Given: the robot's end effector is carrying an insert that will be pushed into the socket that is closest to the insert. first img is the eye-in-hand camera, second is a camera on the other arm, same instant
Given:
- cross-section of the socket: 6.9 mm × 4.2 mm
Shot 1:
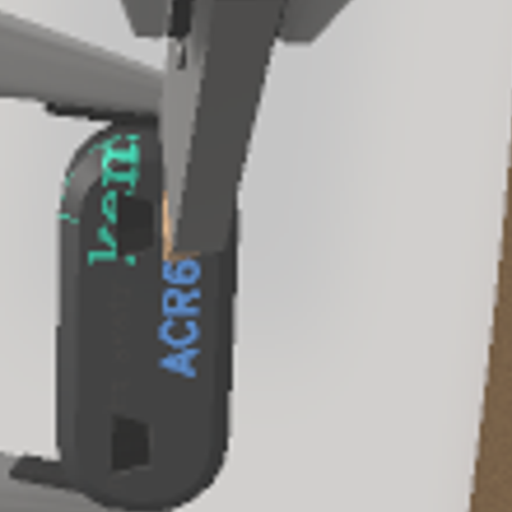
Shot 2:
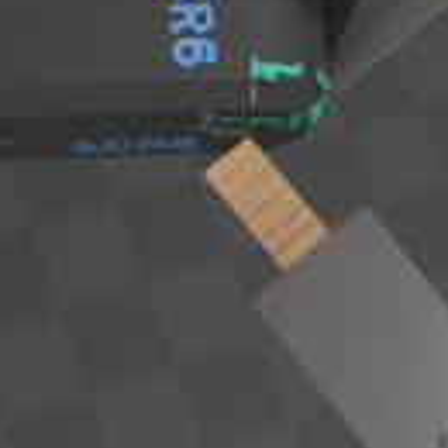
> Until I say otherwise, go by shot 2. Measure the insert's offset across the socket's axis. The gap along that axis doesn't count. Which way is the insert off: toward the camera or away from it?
Away from the camera, 4 mm.

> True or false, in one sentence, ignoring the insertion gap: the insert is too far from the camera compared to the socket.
True, it is too far from the camera.

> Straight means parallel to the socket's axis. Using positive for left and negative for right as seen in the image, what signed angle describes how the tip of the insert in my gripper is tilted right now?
36°

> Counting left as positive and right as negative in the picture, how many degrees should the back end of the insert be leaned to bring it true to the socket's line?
36°
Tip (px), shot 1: [181, 238]
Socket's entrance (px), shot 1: [138, 225]
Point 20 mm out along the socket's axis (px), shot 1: [143, 267]
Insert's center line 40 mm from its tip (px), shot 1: [218, 22]
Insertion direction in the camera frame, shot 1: [0.01, -0.28, 0.96]
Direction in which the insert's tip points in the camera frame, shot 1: [-0.02, 0.35, 0.93]
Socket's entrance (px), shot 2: [238, 129]
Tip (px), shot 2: [224, 158]
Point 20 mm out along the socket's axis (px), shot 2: [251, 336]
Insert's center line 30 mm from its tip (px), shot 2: [413, 391]
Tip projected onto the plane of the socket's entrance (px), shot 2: [223, 142]
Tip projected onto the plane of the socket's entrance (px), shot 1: [180, 235]
